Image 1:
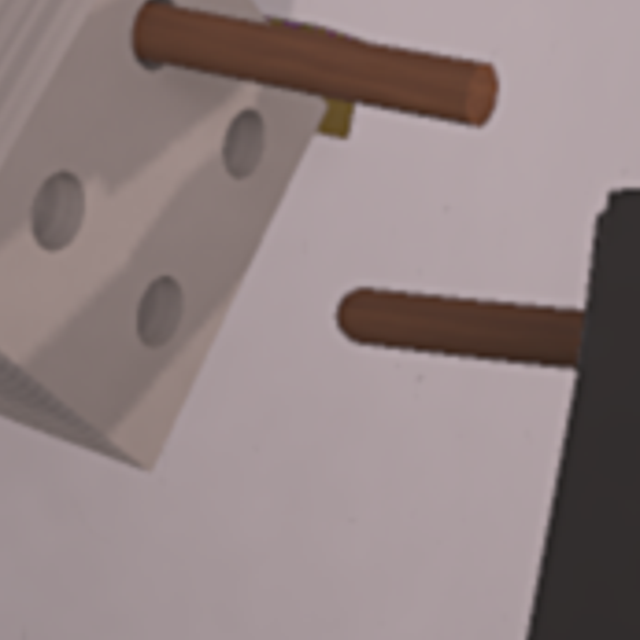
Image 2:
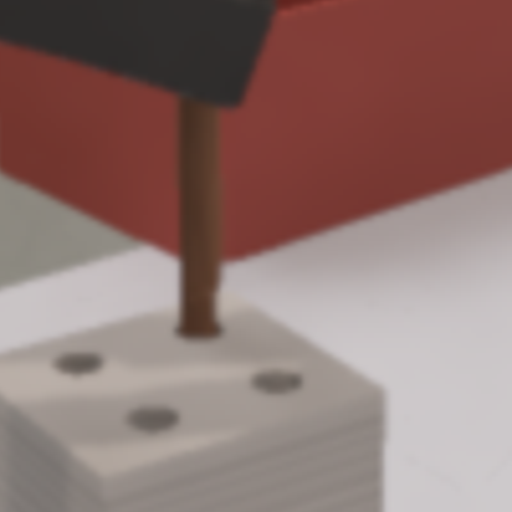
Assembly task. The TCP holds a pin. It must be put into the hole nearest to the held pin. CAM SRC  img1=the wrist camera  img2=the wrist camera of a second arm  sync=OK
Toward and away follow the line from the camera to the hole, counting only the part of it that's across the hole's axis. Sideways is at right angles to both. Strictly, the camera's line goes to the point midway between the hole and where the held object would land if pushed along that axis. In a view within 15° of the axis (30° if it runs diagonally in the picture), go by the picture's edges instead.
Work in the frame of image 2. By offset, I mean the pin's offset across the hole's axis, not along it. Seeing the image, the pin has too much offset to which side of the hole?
The right
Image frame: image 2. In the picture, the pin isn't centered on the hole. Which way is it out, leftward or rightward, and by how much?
Rightward, 7.0 mm
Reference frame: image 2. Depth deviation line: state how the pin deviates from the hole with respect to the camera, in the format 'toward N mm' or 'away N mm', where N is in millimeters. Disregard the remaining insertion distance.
away 0.7 mm
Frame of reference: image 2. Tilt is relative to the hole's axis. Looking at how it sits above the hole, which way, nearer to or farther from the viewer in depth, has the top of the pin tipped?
Away from the viewer
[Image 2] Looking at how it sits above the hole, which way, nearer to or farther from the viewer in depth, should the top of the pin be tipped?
Toward the viewer
